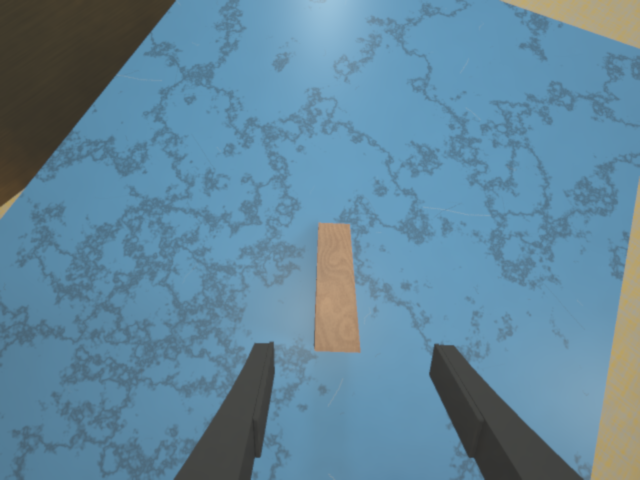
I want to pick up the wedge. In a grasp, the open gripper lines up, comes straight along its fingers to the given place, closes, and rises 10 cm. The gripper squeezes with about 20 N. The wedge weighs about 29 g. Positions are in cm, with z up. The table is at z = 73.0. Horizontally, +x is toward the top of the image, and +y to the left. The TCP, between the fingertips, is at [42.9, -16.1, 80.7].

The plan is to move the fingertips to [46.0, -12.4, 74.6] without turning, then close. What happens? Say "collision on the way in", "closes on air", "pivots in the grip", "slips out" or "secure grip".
collision on the way in

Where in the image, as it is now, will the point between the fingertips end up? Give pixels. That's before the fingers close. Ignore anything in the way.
[277, 294]
